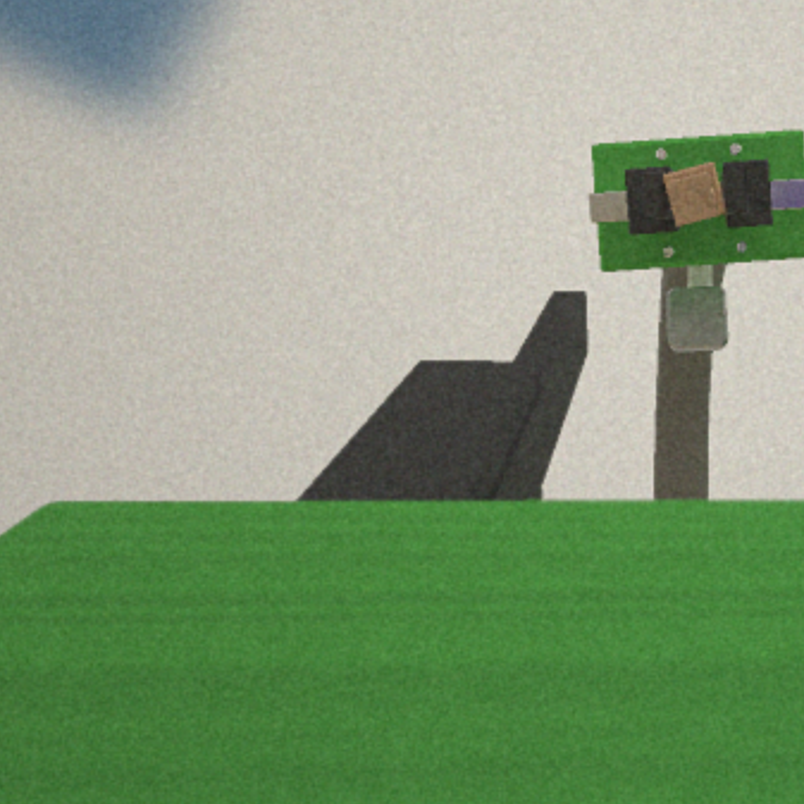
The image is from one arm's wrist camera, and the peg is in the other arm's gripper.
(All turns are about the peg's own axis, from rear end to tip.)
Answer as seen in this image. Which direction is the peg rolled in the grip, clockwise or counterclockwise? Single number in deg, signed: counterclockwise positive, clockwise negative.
+11
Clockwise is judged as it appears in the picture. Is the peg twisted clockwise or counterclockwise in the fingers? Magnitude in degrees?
counterclockwise, 11°
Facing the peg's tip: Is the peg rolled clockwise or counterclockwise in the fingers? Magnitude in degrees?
counterclockwise, 11°
